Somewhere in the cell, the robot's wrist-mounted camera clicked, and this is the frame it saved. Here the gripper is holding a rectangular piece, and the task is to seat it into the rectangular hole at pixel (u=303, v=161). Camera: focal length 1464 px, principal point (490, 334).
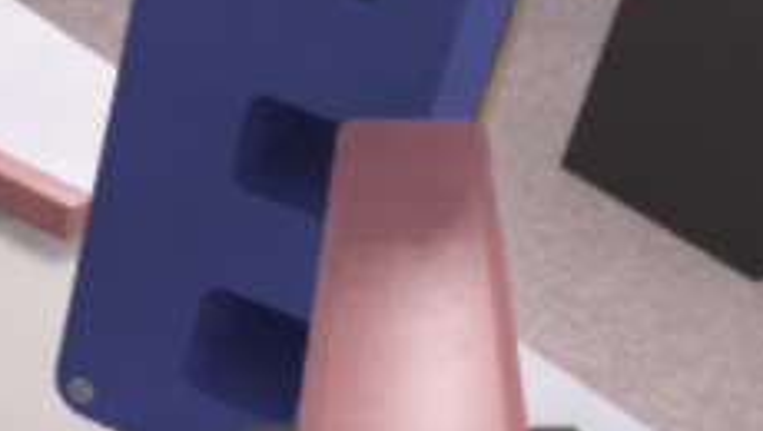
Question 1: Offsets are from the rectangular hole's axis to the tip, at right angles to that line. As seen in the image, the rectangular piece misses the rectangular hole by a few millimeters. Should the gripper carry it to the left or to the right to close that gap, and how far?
To the left, 20.6 mm

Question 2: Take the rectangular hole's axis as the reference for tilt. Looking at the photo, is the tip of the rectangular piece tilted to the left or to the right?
To the left.

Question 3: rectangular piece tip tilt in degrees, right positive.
-15.1

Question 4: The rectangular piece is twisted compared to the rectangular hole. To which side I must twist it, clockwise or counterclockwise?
Clockwise

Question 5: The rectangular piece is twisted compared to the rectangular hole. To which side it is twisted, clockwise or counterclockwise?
Counterclockwise

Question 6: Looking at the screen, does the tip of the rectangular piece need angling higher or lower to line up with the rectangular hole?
Lower

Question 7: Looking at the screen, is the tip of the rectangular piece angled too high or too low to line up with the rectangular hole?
Too high

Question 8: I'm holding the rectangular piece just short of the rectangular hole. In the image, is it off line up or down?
up

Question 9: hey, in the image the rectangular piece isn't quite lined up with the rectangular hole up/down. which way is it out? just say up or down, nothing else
up
